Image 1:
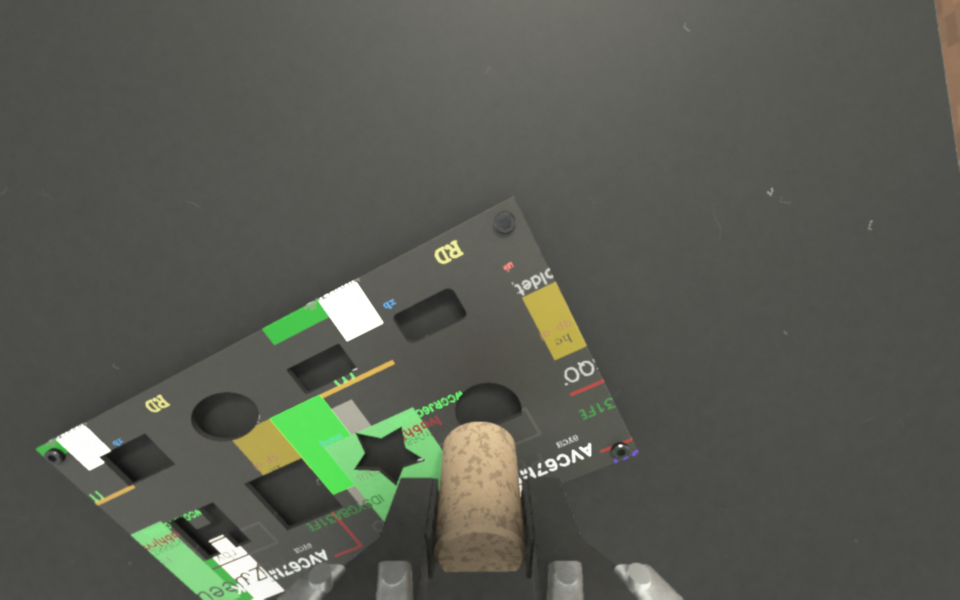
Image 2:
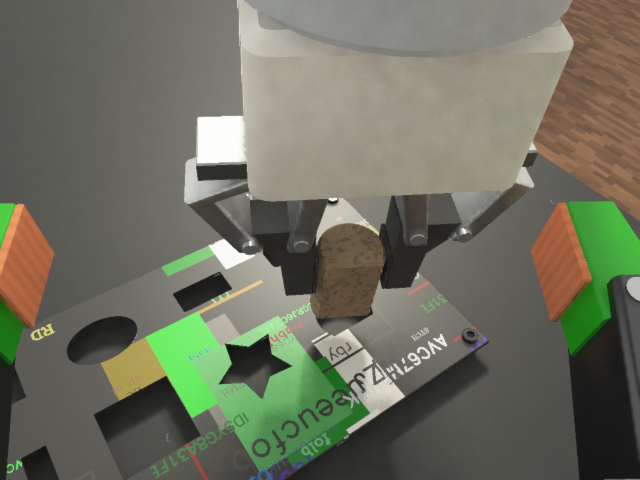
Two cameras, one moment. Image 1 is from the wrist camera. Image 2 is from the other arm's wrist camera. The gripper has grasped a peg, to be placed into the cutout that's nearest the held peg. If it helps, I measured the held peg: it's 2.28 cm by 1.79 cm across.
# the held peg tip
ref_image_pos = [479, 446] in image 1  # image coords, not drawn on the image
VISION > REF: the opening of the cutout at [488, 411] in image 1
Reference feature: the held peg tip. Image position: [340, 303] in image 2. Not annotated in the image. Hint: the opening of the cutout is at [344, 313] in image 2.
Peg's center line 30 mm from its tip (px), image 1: [480, 537]
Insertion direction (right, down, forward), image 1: [0.01, -0.36, 0.93]
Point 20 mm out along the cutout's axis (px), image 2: [348, 282]
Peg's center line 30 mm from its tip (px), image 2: [349, 258]
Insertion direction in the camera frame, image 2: [-0.04, 0.67, 0.74]
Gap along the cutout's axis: 1.3 cm
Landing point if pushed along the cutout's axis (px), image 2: [338, 322]
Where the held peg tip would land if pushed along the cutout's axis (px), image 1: [479, 421]

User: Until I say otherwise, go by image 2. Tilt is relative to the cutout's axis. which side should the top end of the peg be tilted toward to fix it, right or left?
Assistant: left

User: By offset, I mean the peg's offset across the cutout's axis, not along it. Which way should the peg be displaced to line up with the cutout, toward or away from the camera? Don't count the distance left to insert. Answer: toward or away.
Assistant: away

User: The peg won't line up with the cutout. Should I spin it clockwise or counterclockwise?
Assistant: Spin it 28° counterclockwise.

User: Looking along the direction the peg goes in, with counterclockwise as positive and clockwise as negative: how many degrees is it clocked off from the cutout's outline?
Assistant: -28°

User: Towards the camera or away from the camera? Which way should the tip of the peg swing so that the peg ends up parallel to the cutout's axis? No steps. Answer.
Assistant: Towards

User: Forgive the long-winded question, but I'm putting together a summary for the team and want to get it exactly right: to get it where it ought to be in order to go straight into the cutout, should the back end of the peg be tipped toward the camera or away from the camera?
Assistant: Away

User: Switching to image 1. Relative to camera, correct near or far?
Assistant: Near

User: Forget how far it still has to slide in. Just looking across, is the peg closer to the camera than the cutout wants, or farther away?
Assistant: farther away
